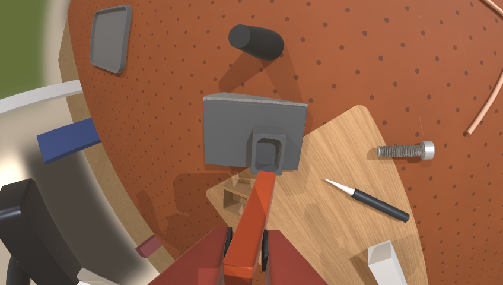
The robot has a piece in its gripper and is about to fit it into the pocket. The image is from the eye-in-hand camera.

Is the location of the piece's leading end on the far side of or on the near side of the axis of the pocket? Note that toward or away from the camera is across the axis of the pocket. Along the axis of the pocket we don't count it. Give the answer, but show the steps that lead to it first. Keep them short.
Tip at [266, 184], pocket at [268, 155]
Gap along the axis ≈ 22.2 mm
Pushed straight in, it lands at [265, 168]
Its miss has a component of 12.9 px to the far side
Scale that way ≈ 1.12 px/mm
Offset = 12.9 / 1.12 = 11.5 mm
Answer: far side

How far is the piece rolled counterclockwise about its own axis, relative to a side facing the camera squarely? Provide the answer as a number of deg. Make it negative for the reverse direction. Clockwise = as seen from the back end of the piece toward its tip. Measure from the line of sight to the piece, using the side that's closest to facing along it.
8

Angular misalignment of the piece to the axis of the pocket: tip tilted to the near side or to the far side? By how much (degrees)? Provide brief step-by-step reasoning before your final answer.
If it were straight, the piece would be seen about 34° from end-on
It's seen about 33° from end-on
Its back end leans 34 - 33 = 1° to the near side, so its tip points to the far side
Answer: 1° to the far side

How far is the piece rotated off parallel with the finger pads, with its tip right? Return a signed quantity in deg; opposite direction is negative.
10

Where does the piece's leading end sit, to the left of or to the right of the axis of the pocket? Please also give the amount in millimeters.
2.7 mm left

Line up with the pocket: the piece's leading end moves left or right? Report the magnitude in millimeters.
2.7 mm right

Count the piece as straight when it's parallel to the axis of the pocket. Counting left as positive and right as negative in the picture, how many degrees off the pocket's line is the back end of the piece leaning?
10°

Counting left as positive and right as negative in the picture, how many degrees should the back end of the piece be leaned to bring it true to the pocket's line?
-10°

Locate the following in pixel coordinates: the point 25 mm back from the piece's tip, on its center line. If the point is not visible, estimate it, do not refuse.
[259, 206]

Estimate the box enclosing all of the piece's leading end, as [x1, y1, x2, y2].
[257, 170, 275, 196]

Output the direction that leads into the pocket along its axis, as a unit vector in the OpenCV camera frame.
[0.03, -0.36, 0.93]

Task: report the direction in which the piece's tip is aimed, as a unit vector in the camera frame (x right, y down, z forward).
[0.20, -0.33, 0.92]

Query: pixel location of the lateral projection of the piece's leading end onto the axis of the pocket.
[269, 169]
